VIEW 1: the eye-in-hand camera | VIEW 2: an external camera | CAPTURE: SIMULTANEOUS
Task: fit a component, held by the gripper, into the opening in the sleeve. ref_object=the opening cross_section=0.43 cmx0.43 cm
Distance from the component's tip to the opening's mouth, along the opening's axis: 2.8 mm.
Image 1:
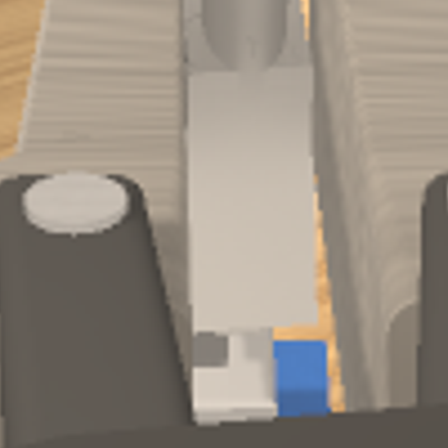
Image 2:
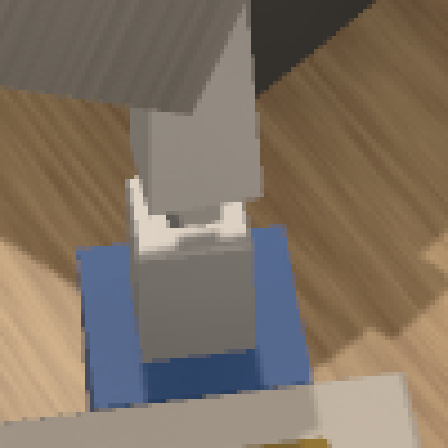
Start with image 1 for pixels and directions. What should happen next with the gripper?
Turn the component 4 degrees clockwise, as seen from its upper end. Move the component 2.9 mm left and 0.7 mm toward the camera. Then guide it straight in.
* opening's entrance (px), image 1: x=199, y=342
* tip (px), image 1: x=238, y=312
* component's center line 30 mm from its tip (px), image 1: x=243, y=36
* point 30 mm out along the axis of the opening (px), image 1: x=198, y=72
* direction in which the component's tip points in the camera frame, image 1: [0.03, 0.74, 0.68]
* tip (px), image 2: x=197, y=210
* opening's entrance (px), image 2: x=188, y=210
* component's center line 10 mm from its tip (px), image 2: x=195, y=133
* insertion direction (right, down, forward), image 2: [-0.02, 0.81, 0.59]
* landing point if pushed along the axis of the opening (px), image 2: x=198, y=231
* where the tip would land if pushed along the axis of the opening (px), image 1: x=238, y=336
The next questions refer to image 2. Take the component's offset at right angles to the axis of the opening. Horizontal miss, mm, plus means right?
0.8 mm
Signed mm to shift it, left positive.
0.8 mm
